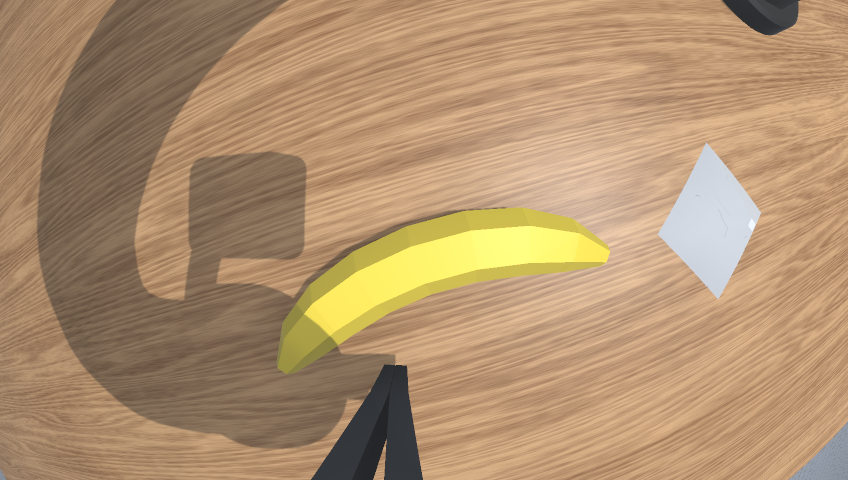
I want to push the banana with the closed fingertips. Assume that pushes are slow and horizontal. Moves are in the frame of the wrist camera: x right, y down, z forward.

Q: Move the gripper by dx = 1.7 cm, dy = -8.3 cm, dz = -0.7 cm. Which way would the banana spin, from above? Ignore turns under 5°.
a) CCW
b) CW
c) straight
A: b

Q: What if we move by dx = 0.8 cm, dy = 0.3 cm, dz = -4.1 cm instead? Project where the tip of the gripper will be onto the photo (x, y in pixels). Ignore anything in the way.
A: (413, 440)

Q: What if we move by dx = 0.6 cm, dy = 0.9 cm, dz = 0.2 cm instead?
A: (411, 399)

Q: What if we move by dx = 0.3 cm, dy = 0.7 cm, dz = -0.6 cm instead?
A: (401, 402)
